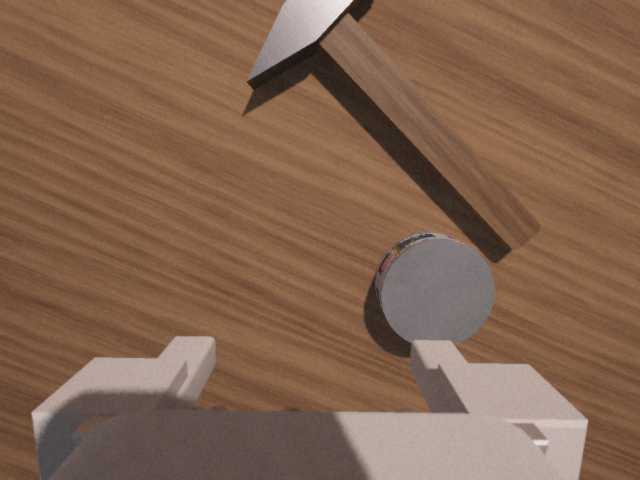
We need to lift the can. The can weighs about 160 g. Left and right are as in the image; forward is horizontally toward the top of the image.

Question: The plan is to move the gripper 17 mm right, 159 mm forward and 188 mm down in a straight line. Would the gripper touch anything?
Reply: Yes.
